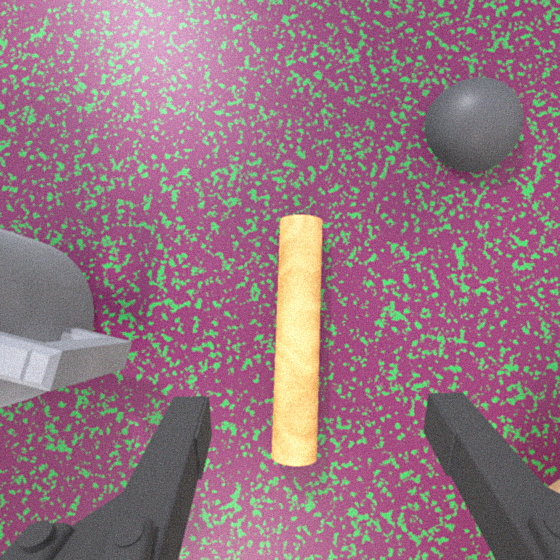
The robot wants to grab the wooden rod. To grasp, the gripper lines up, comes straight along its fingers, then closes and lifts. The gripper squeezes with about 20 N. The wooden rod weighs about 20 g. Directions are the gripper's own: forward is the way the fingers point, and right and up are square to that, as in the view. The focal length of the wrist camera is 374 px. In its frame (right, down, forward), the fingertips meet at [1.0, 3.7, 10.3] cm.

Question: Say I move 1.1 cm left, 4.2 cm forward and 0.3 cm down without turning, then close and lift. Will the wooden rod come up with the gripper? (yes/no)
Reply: no

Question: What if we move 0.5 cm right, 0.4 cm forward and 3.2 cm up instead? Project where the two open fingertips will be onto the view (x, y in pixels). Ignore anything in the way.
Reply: [223, 303] and [453, 300]

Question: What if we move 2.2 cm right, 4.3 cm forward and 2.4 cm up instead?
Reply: [287, 282] and [450, 280]

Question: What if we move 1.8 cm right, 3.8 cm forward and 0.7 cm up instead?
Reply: [275, 329] and [436, 327]

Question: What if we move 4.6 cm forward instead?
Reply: [229, 338] and [380, 335]

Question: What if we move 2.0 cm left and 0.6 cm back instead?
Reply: [128, 433] and [357, 430]
